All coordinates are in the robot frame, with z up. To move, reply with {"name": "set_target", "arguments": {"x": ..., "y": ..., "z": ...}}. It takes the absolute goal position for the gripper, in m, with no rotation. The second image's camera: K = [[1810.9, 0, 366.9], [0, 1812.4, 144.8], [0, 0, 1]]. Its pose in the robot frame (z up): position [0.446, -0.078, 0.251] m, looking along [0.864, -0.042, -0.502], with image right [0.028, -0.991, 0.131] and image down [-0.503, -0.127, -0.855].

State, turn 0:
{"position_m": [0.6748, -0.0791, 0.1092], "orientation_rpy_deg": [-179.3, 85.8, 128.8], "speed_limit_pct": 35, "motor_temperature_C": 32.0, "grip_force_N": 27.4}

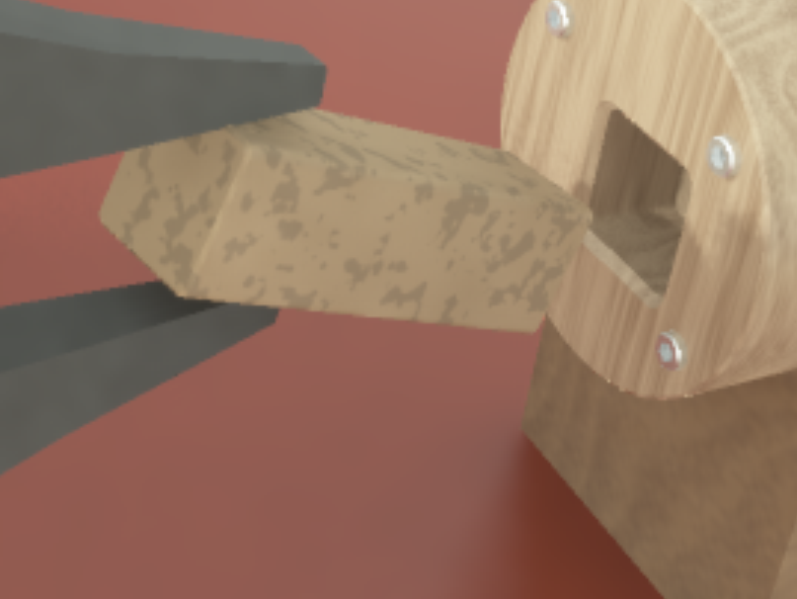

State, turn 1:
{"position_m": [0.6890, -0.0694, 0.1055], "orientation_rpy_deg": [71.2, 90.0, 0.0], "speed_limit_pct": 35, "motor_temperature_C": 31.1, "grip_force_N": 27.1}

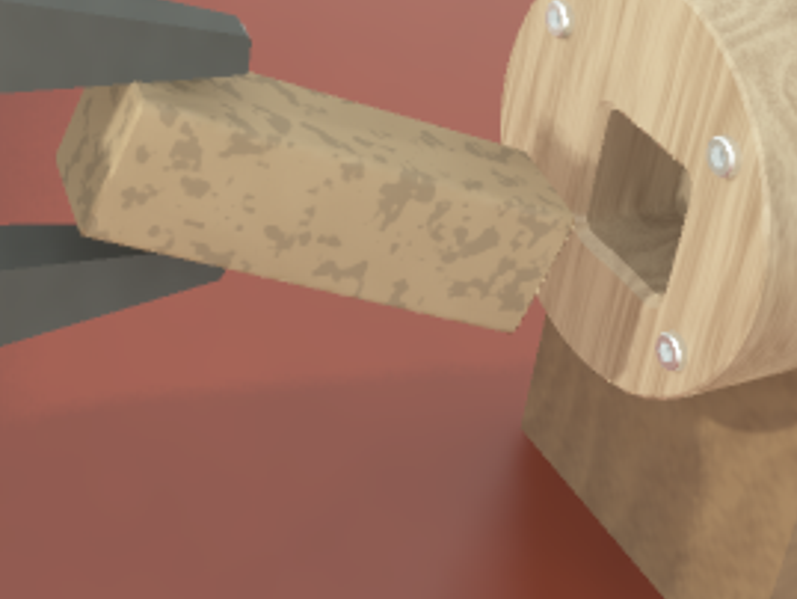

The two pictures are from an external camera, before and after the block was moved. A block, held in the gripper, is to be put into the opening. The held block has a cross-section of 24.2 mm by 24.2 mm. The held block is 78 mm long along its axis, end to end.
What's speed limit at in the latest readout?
35%

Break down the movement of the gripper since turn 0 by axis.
[0.0142, 0.0097, -0.0037]

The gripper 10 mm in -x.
{"name": "set_target", "arguments": {"x": 0.6790, "y": -0.0694, "z": 0.1055}}

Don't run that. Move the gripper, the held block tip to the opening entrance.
{"name": "set_target", "arguments": {"x": 0.6953, "y": -0.0878, "z": 0.1120}}
